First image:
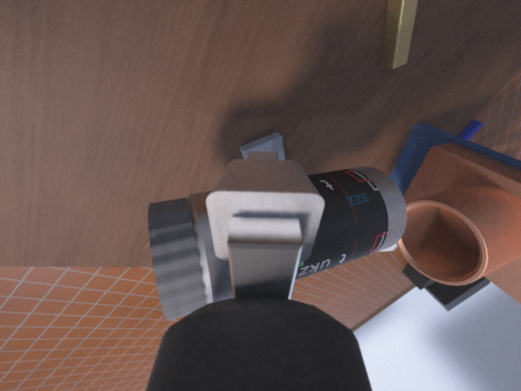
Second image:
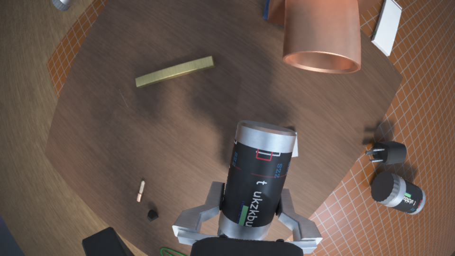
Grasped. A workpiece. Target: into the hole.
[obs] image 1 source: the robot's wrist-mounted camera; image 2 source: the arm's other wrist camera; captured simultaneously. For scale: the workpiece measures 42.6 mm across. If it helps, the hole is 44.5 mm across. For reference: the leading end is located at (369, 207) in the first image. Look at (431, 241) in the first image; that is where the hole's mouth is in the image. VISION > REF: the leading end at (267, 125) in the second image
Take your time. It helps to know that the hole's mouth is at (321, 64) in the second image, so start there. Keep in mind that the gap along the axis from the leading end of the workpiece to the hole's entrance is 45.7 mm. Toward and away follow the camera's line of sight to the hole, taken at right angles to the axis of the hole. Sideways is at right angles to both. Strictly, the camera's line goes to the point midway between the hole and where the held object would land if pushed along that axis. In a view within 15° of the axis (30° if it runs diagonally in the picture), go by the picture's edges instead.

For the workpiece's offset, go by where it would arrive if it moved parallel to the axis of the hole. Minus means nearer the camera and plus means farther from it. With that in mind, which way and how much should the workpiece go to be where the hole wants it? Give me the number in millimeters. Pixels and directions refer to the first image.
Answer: +17 mm
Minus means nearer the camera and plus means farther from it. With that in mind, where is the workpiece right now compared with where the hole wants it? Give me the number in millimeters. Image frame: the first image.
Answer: -17 mm
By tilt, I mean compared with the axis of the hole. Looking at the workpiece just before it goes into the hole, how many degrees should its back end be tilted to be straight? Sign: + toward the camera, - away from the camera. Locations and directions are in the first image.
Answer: -4°
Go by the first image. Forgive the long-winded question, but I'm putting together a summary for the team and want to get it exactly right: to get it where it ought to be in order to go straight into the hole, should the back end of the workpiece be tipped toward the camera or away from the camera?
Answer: Away
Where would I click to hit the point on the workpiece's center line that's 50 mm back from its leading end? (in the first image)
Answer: (283, 228)
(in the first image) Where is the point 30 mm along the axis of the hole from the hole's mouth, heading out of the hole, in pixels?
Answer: (394, 256)
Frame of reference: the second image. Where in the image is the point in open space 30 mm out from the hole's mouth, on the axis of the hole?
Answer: (317, 110)
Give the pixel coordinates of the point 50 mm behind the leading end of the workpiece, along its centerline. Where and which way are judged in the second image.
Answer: (253, 189)
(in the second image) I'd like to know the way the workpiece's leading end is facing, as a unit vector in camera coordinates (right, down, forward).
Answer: [0.18, -0.97, -0.14]
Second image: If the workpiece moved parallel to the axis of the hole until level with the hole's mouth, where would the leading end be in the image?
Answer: (274, 61)
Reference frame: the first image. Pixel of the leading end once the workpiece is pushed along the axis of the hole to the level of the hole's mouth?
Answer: (430, 188)
